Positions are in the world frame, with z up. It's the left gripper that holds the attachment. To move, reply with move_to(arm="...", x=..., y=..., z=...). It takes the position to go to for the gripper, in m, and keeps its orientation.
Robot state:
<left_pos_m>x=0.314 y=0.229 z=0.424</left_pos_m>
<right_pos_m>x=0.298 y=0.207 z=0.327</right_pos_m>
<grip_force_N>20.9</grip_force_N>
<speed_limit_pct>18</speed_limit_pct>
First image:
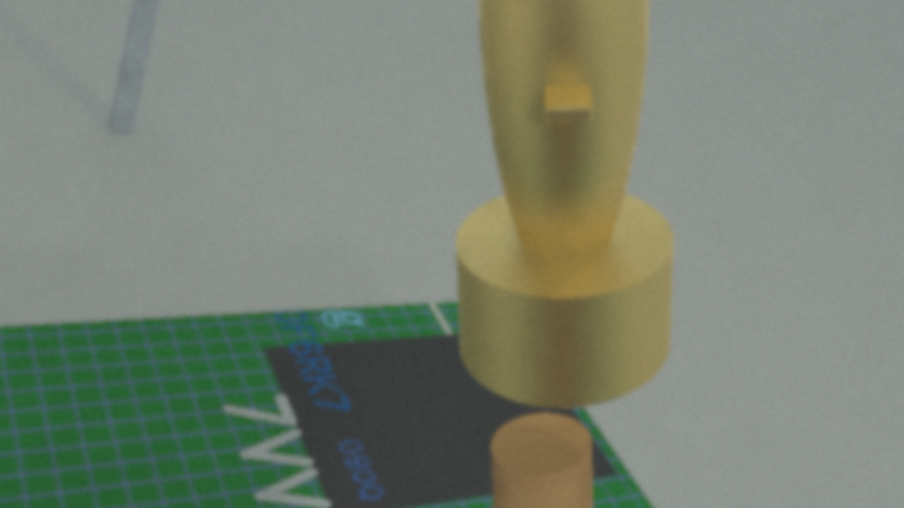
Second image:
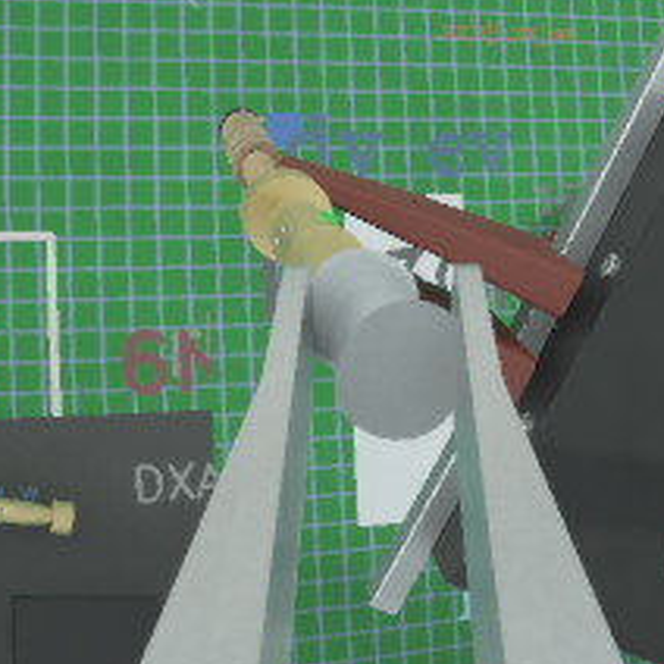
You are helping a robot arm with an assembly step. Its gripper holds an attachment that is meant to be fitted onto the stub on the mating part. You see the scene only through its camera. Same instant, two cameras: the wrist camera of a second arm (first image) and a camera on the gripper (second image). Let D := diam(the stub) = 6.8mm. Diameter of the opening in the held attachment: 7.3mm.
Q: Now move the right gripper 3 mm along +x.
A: move_to(arm="right", x=0.301, y=0.207, z=0.327)
